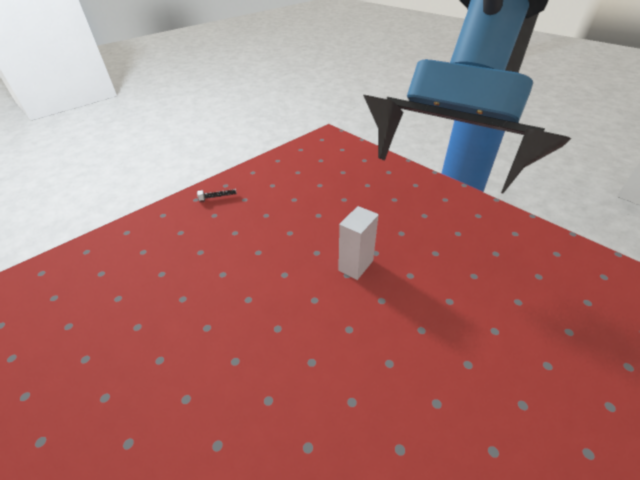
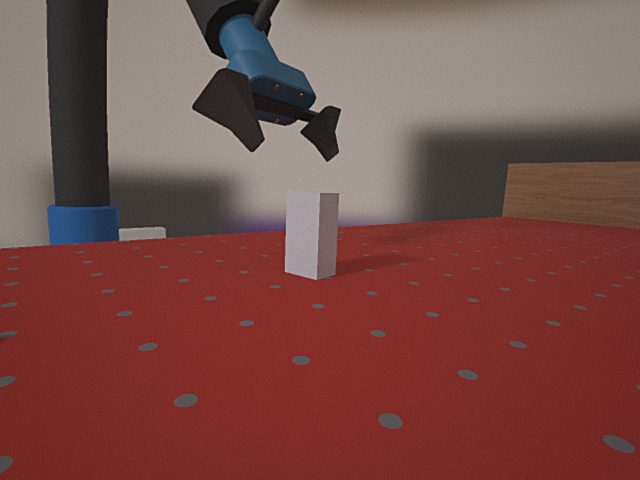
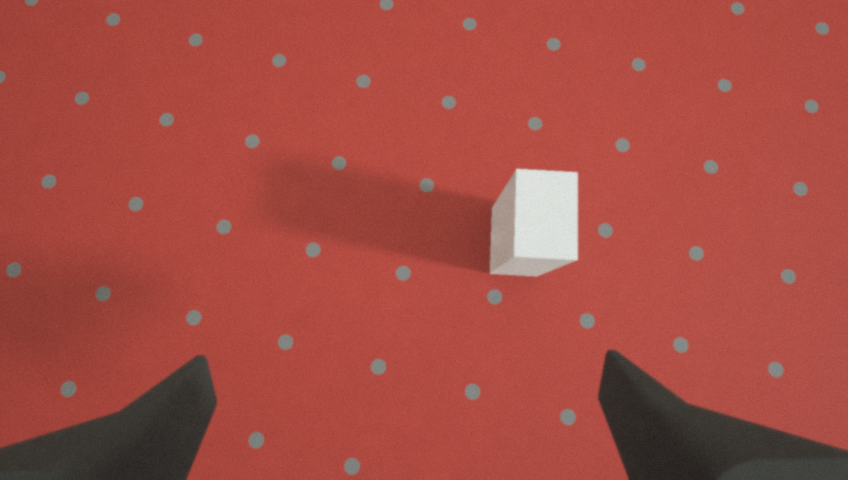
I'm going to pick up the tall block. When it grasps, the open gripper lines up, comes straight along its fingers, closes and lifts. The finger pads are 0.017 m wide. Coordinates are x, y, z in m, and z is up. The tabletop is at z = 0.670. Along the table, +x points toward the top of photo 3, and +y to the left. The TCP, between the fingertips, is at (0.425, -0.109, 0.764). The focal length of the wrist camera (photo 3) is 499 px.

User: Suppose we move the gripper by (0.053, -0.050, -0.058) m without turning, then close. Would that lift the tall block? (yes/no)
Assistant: yes

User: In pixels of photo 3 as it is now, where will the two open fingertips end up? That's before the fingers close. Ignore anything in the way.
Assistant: (404, 227) and (664, 224)

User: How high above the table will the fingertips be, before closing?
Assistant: 0.036 m

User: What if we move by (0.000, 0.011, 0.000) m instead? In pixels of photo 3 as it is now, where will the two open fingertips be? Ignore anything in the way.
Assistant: (172, 379) and (562, 374)

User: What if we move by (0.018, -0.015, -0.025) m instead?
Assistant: (295, 312) and (617, 308)

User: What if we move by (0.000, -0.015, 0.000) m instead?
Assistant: (269, 379) and (658, 373)

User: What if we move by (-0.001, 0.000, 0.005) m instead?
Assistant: (203, 384) and (609, 378)
